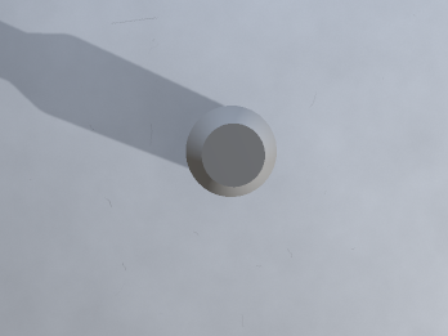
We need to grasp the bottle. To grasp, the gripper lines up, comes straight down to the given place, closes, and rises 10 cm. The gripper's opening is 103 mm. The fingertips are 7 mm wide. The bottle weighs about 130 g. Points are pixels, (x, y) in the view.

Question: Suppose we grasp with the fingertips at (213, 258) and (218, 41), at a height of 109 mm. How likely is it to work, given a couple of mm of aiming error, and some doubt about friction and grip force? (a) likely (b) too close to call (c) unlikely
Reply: b
